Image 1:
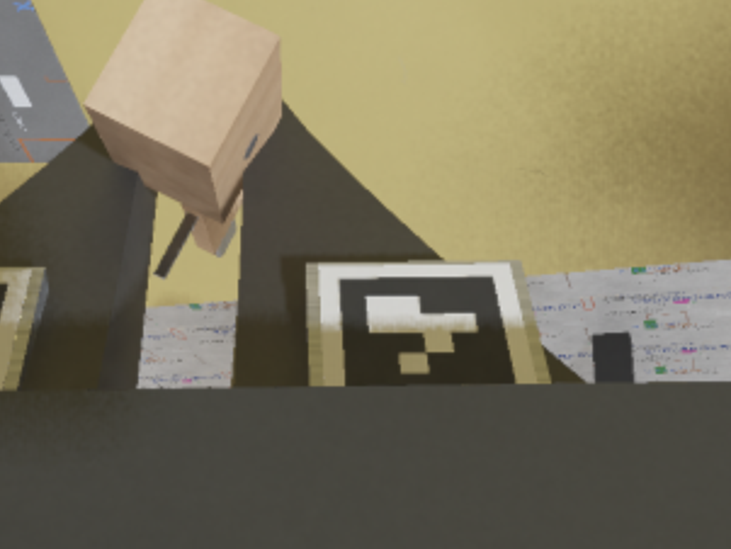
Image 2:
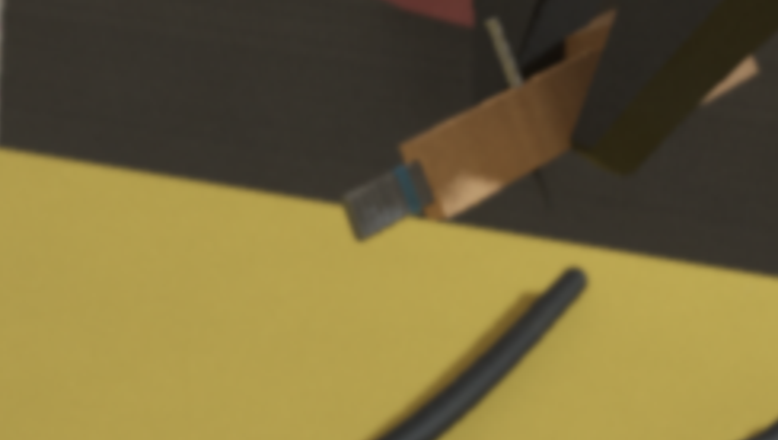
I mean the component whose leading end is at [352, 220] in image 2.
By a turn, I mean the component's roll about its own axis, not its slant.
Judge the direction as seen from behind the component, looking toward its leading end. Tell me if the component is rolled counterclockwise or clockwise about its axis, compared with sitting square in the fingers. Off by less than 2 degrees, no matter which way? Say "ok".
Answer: clockwise
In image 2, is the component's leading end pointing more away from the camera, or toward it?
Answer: toward
